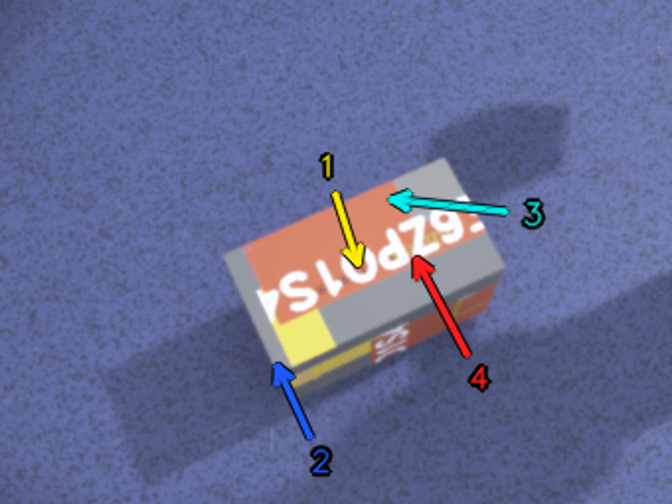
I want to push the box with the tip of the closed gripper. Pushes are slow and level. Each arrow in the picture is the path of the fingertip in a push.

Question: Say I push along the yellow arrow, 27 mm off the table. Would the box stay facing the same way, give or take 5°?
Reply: Yes.
